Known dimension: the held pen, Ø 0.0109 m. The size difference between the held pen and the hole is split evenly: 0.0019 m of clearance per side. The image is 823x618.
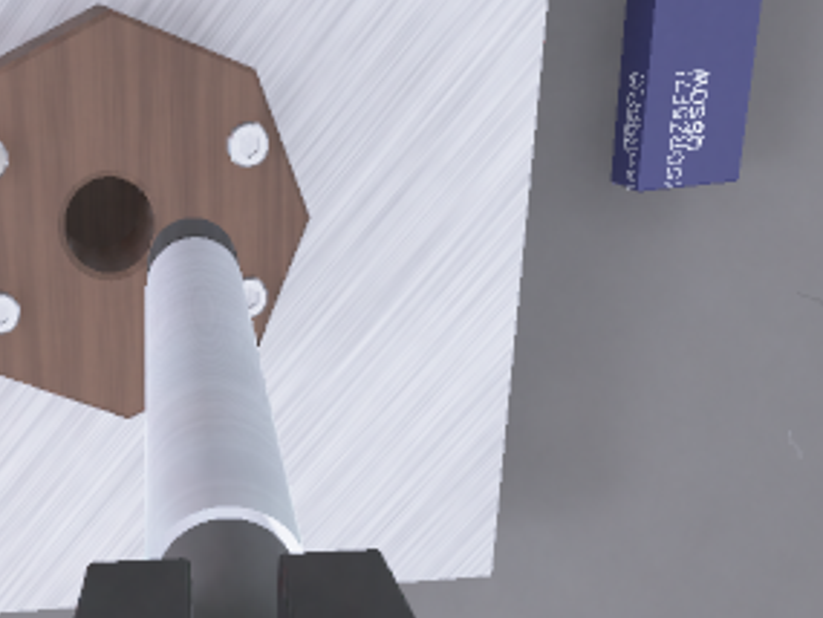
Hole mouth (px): (110, 226)
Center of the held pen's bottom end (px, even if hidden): (192, 263)
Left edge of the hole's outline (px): (64, 227)
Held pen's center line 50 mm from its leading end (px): (205, 392)
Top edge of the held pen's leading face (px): (192, 224)
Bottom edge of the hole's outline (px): (110, 274)
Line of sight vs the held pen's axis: 13 degrees
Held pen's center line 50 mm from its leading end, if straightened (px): (265, 369)
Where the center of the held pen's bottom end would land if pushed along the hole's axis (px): (140, 189)

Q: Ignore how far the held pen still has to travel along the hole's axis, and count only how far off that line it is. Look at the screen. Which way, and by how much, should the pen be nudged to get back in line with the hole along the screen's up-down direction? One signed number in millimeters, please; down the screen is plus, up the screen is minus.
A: +5.5 mm

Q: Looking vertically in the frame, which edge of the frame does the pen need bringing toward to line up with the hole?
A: The bottom edge

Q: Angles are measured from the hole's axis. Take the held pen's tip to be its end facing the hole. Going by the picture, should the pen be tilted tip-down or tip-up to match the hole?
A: tip-down

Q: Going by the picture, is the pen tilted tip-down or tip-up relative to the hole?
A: tip-up

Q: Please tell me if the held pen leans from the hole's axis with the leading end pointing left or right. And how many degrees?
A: Right, 6 degrees

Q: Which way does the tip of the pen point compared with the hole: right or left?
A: Right

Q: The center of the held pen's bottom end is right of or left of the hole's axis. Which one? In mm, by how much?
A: Right, 4.9 mm

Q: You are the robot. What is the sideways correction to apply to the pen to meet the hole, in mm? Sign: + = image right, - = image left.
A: -4.9 mm
